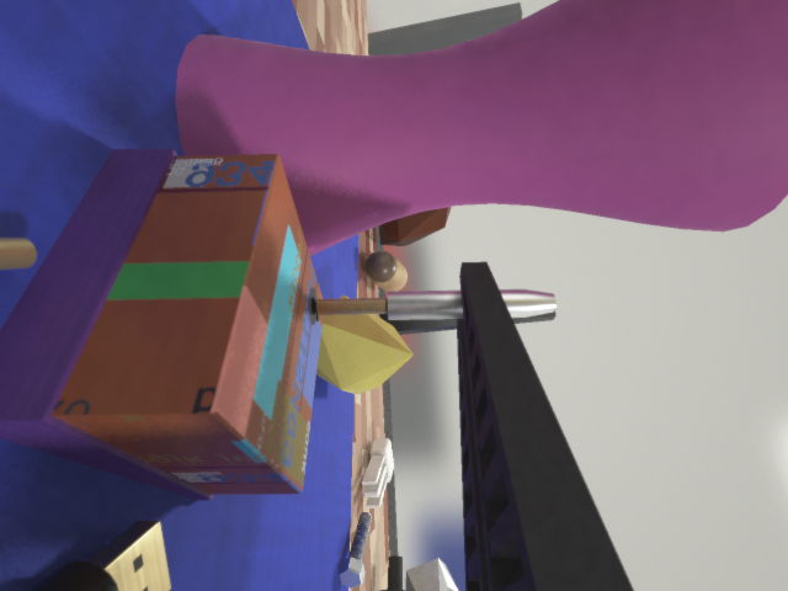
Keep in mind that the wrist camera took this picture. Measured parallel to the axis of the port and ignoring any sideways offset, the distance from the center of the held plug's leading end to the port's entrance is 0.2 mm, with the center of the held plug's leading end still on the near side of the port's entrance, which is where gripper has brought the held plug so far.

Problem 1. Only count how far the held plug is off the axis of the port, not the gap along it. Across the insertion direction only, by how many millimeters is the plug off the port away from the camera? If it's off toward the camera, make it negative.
+2 mm
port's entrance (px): (313, 306)
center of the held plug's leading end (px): (315, 307)
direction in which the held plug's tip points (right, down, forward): [-1.00, 0.02, 0.02]
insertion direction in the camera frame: [-1.00, 0.02, 0.02]
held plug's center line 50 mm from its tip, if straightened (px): (518, 303)
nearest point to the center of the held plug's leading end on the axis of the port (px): (313, 306)
